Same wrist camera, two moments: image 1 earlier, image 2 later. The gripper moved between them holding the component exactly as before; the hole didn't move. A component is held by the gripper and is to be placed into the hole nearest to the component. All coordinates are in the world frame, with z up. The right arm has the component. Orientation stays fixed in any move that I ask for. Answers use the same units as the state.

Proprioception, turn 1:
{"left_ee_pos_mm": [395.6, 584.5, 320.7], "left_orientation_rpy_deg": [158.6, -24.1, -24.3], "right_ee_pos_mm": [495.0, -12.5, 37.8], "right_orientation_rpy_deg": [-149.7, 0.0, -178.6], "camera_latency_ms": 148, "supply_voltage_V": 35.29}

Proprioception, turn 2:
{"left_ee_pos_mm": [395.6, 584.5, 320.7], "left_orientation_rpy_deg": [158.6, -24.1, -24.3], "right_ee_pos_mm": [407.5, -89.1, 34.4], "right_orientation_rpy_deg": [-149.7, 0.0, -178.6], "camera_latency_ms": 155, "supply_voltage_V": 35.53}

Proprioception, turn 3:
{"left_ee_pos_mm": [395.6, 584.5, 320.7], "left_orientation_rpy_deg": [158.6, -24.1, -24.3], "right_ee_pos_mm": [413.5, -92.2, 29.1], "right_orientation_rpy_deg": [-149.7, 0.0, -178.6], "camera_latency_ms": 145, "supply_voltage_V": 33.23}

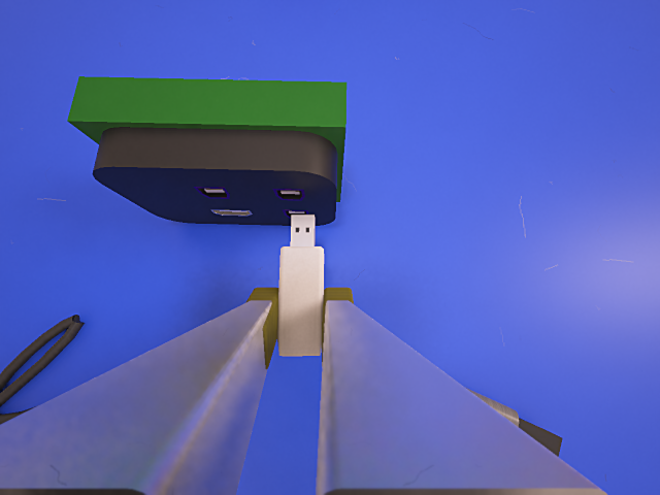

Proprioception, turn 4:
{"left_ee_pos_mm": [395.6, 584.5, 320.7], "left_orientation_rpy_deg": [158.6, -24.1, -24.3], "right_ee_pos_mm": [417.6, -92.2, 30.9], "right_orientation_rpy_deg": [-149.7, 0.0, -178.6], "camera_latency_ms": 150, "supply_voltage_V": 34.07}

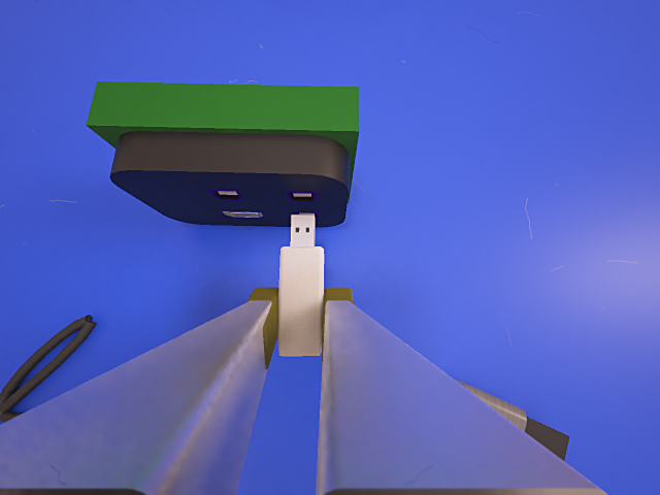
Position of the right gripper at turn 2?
[407.5, -89.1, 34.4]
